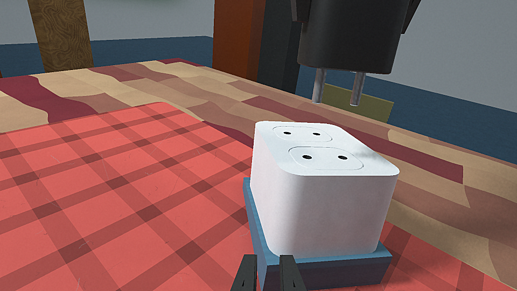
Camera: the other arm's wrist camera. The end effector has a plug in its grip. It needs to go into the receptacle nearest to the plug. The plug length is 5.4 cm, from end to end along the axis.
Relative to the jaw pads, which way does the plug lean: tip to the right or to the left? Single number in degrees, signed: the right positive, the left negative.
0.0

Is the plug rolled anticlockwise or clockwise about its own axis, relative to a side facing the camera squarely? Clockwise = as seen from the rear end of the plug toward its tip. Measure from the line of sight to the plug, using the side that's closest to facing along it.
Anticlockwise

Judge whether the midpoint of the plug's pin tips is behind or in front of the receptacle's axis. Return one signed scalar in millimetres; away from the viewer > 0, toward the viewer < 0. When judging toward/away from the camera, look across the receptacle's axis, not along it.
0
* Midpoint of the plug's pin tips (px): x=335, y=104
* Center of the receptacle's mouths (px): x=325, y=157
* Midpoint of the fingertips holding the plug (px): x=349, y=27
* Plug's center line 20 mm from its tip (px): x=344, y=59
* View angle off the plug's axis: 79.3°
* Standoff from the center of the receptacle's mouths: 27 mm
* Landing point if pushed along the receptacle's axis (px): x=325, y=157
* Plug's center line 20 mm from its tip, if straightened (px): x=344, y=59
